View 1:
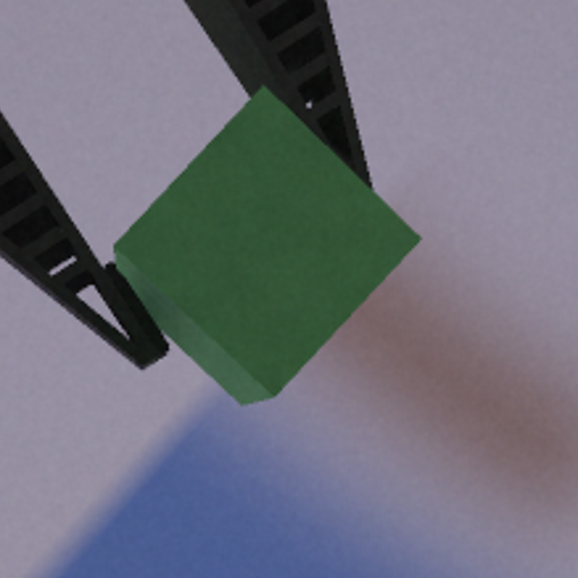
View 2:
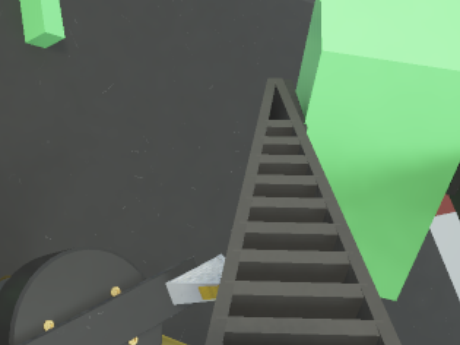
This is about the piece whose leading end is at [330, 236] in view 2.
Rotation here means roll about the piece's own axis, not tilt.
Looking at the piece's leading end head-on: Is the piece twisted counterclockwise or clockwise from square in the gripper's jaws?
counterclockwise

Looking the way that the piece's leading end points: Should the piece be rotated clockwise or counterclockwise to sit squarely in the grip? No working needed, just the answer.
counterclockwise
